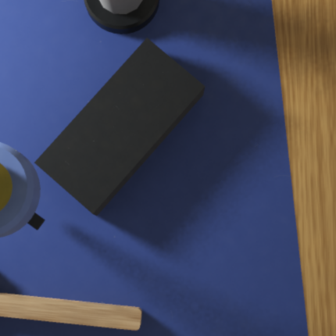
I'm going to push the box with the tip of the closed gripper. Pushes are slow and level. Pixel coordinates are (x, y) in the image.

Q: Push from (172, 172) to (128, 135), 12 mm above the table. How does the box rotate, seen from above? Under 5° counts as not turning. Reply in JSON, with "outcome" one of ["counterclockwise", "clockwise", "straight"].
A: {"outcome": "straight"}
